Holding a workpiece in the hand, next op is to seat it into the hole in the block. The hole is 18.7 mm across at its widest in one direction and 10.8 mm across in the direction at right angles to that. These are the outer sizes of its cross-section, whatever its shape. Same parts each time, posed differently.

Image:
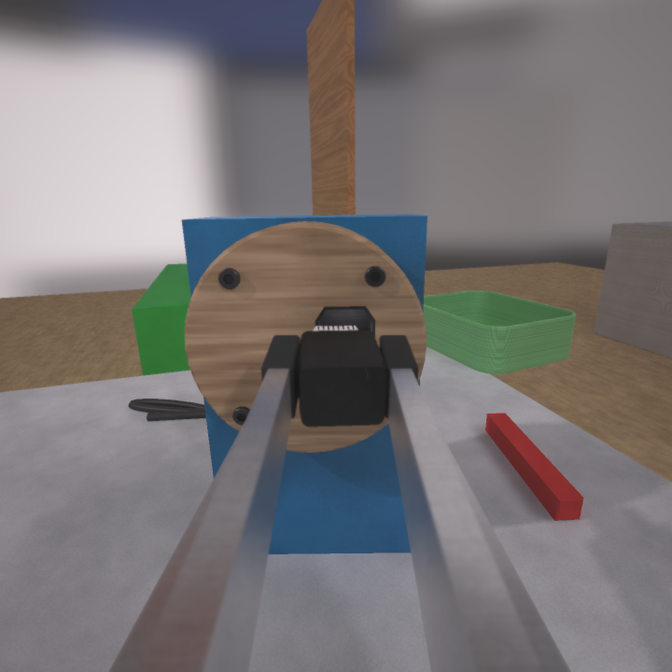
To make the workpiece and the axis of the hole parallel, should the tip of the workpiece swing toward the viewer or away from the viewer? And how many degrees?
Away, 1°

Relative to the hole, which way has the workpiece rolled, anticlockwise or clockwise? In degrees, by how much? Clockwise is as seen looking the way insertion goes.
Clockwise, 1°

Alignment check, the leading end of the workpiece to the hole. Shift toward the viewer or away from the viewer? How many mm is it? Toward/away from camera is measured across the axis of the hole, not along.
Toward, 2.0 mm

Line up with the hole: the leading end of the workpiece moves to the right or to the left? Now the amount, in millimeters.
Right, 3.2 mm

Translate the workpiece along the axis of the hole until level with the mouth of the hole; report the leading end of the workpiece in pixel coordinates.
[336, 330]

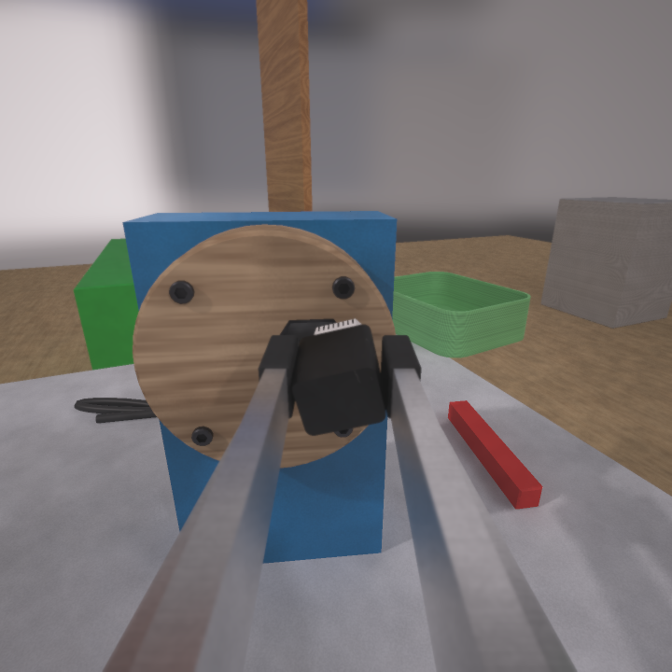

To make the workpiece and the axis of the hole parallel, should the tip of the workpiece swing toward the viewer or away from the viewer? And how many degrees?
0°

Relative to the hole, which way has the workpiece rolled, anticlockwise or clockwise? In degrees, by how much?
Anticlockwise, 14°

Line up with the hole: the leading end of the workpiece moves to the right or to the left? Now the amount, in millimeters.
Left, 8.8 mm

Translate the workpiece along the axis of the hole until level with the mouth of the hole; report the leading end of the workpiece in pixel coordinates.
[338, 334]

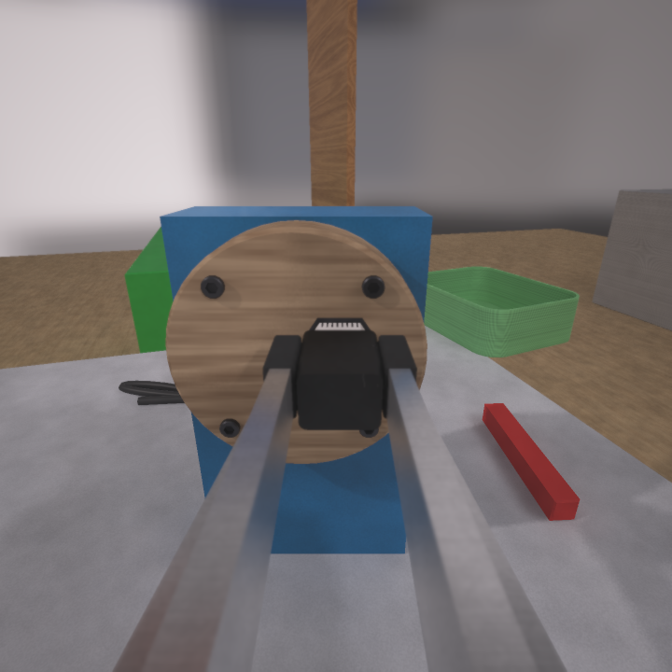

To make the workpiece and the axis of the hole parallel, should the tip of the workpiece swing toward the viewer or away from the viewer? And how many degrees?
0°

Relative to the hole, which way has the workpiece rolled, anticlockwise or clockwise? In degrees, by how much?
0°

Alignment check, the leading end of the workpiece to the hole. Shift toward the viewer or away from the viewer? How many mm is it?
0.0 mm

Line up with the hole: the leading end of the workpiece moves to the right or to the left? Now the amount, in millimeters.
0.0 mm

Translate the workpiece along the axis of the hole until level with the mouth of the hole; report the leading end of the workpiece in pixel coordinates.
[339, 336]

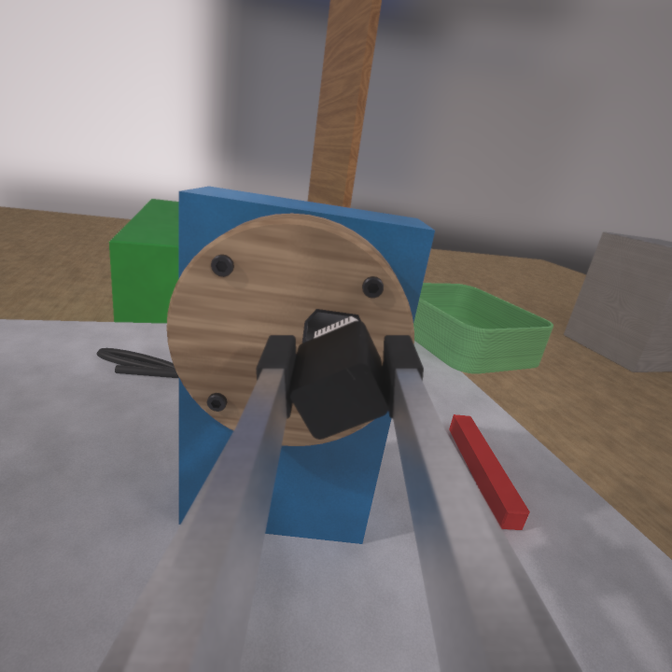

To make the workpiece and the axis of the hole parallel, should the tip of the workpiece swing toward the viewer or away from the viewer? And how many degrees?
0°

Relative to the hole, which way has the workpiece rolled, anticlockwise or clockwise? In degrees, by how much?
Anticlockwise, 33°

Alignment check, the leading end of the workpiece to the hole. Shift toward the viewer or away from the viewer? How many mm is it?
Away, 0.9 mm

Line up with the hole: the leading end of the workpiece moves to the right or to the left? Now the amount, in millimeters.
Left, 1.7 mm

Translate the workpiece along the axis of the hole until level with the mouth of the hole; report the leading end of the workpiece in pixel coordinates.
[339, 327]

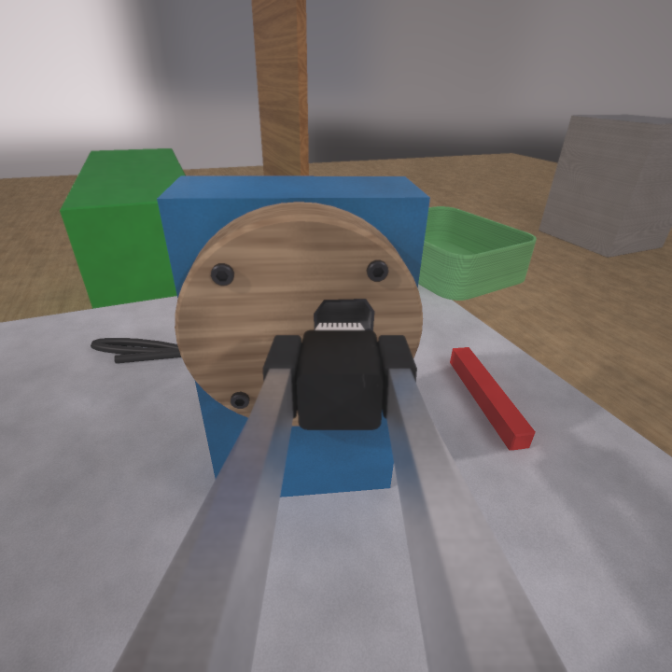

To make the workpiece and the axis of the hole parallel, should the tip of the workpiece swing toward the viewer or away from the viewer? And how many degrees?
Toward, 11°

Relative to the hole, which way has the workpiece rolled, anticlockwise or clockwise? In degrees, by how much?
Anticlockwise, 1°

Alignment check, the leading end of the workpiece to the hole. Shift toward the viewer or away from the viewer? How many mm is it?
Toward, 0.6 mm

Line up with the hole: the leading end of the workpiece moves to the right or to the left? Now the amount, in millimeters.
Right, 3.0 mm

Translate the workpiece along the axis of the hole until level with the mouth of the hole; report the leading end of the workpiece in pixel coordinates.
[336, 319]

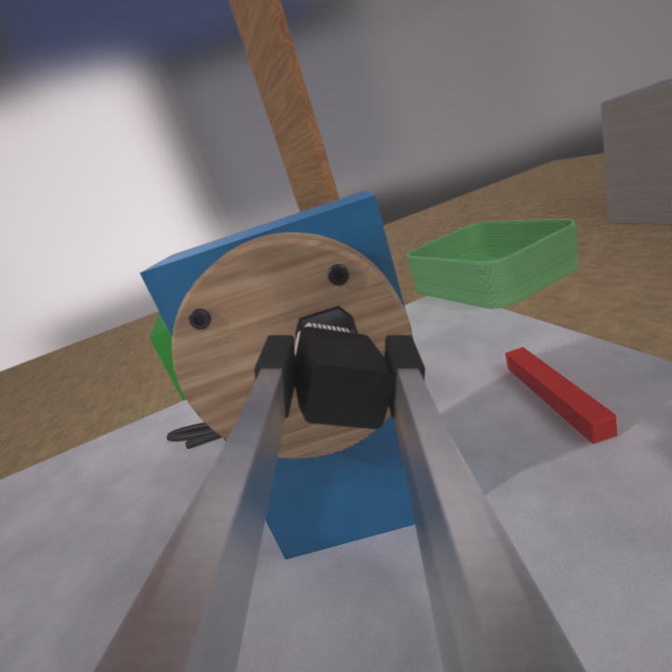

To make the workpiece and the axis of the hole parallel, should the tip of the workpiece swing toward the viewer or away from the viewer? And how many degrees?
Toward, 2°

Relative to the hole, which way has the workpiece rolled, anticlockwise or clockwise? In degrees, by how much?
Clockwise, 30°

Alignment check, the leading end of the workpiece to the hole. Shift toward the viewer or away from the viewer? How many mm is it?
Away, 0.3 mm

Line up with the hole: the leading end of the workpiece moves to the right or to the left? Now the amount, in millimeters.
Right, 0.1 mm

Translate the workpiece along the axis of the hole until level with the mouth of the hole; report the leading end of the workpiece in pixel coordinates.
[324, 327]

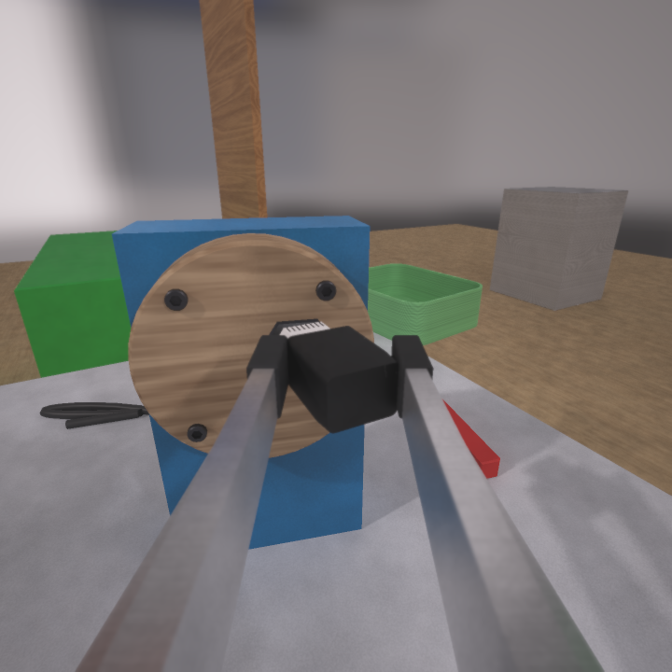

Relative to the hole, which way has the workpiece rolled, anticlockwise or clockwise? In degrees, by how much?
0°

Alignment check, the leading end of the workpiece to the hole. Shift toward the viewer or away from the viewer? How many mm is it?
Away, 5.4 mm

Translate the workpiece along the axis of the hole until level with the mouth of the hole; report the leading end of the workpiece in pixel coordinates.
[297, 322]
